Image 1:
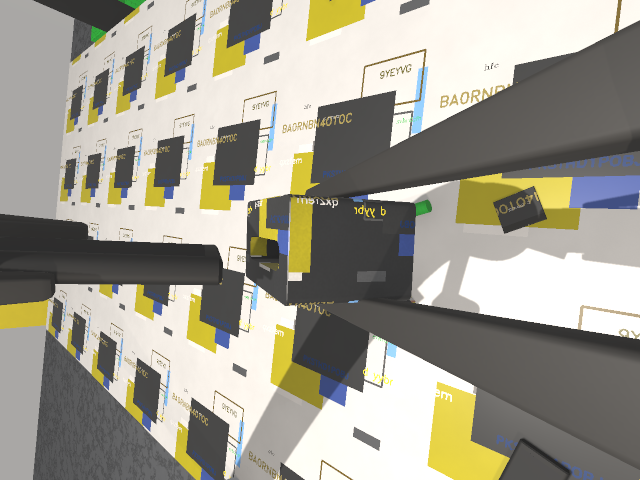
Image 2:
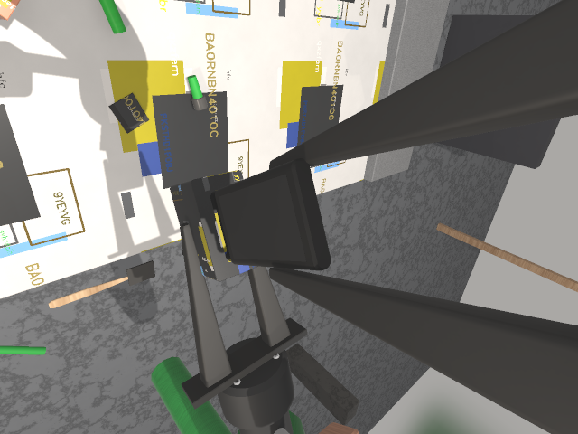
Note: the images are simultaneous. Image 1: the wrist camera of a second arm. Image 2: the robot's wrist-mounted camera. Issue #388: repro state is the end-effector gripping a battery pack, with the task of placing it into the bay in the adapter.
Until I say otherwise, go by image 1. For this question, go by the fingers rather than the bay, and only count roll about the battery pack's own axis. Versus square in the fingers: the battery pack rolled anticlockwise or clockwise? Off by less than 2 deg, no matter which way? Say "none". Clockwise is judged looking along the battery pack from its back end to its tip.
Anticlockwise

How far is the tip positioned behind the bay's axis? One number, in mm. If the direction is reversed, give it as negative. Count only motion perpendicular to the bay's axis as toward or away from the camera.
+2

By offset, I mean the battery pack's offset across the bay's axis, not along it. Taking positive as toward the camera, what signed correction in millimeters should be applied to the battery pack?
+2 mm

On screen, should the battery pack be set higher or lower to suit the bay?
higher

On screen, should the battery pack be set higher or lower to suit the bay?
higher

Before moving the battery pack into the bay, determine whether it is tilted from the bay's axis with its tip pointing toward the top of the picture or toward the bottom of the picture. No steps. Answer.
Down

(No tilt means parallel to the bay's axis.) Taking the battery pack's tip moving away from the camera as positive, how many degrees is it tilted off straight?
-4°

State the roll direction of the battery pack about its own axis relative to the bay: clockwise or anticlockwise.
Clockwise

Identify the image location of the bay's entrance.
[262, 251]

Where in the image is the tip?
[219, 262]

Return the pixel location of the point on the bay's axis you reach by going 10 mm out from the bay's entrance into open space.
[234, 250]

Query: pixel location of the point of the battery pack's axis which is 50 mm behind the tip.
[49, 258]

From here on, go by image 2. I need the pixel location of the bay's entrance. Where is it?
[225, 225]

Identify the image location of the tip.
[229, 226]

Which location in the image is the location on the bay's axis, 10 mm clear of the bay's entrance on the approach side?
[233, 226]

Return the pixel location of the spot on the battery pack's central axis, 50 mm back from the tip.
[279, 219]

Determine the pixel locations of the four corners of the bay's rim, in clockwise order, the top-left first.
[208, 192], [224, 188], [241, 257], [227, 263]

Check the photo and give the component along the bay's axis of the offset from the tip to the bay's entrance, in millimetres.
15 mm

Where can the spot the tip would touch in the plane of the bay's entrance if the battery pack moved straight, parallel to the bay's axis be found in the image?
[218, 226]

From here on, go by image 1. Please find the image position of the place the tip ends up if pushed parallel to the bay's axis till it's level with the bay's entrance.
[261, 262]

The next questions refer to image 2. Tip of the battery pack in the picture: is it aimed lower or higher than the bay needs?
lower

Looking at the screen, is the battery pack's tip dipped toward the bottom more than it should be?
Yes
